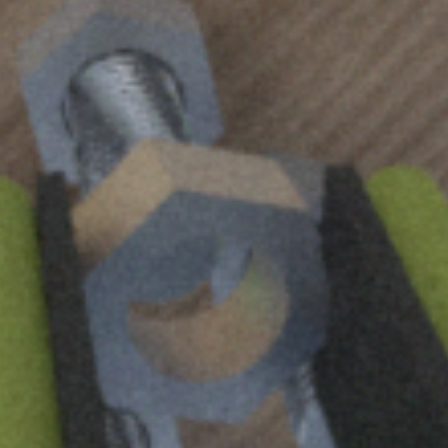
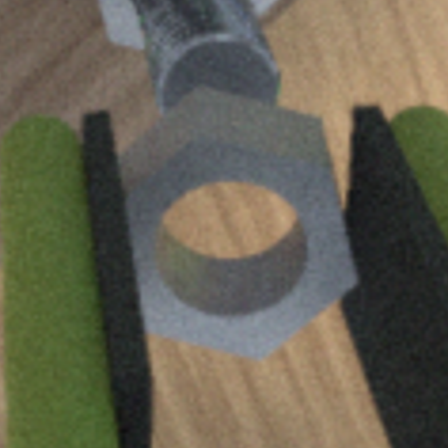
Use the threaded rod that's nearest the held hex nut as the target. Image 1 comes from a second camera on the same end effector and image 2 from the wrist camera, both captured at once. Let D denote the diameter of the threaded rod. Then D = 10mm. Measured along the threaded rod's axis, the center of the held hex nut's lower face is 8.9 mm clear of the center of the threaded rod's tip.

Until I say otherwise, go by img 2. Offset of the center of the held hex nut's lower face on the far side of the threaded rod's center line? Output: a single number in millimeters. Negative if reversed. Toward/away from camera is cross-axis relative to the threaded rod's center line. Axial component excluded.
4
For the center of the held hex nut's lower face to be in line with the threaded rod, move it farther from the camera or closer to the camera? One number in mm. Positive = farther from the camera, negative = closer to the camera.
-4
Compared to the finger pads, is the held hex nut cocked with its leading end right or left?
Right
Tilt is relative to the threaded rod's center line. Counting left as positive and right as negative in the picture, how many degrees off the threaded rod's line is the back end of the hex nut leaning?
6°
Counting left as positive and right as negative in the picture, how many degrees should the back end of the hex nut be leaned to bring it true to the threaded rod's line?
-6°
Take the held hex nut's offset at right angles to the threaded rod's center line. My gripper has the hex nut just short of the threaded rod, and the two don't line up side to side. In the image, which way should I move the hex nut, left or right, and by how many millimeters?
Right, 1 mm
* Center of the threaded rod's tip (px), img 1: (157, 248)
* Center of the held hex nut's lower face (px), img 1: (177, 251)
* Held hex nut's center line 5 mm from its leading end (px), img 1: (195, 285)
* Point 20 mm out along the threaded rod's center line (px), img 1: (192, 388)
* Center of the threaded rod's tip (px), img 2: (219, 93)
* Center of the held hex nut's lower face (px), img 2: (229, 194)
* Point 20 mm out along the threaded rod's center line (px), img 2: (255, 213)
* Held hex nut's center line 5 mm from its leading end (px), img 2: (229, 226)
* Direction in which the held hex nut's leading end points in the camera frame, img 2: [0.04, -0.43, 0.90]
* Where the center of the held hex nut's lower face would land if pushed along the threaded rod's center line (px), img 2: (214, 142)
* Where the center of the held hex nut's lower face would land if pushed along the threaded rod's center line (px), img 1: (162, 196)
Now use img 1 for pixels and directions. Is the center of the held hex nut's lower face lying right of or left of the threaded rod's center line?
Right
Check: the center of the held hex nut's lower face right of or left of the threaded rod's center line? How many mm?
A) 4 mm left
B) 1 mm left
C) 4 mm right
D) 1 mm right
D
